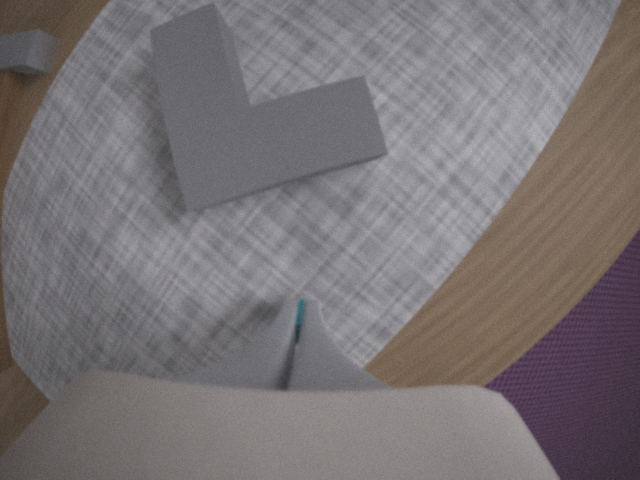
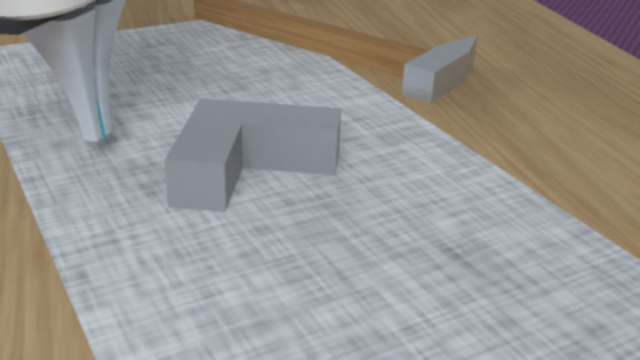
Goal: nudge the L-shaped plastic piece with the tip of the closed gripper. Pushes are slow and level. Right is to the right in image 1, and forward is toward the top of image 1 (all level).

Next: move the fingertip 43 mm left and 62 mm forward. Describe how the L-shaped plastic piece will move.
It slides, and turns clockwise by about 25° (seen from above).

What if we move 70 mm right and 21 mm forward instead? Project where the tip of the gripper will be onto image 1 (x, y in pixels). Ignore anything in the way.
(465, 259)
